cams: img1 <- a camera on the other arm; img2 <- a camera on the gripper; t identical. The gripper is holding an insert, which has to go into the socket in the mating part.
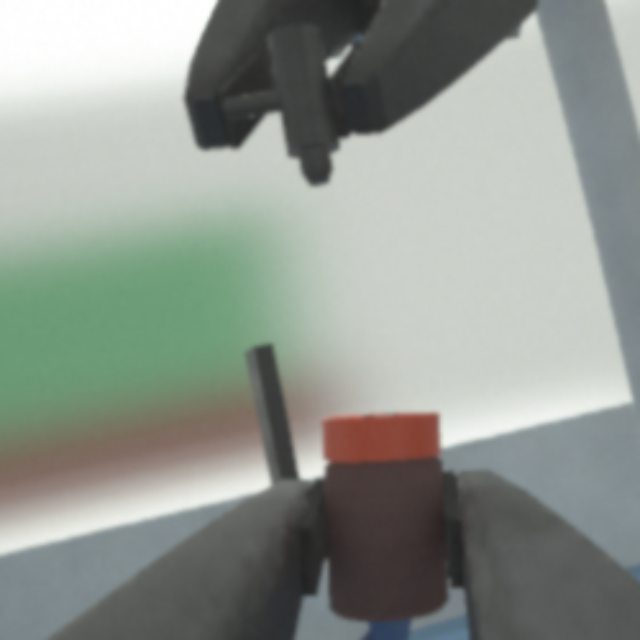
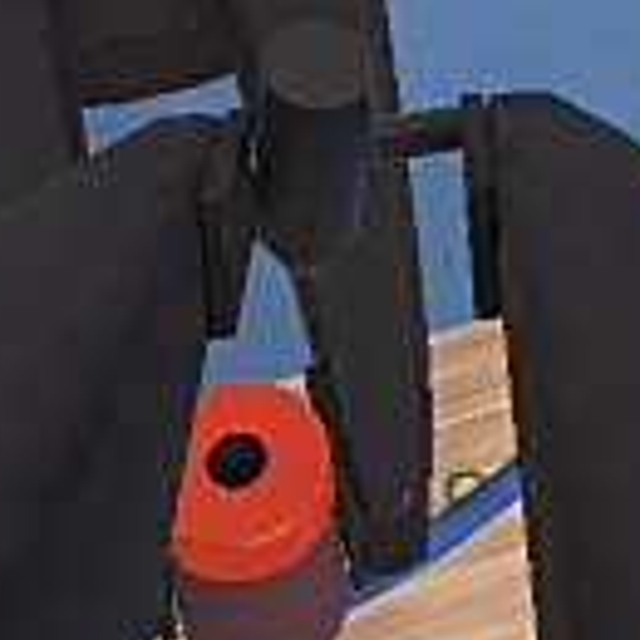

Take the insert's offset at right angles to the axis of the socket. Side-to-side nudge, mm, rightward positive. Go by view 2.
-9.9 mm
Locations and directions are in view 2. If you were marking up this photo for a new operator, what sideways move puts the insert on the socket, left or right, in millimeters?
Left, 9.9 mm
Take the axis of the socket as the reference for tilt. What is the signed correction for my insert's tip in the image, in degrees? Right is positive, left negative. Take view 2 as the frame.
7°
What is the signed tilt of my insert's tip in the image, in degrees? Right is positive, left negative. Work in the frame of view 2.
-7°
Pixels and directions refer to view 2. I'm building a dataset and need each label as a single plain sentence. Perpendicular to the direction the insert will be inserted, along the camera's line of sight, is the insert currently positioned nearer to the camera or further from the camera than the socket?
It is positioned nearer to the camera.
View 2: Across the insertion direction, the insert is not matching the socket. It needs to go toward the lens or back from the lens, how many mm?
Back from the lens, 6.1 mm.
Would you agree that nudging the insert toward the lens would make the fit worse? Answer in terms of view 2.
Yes
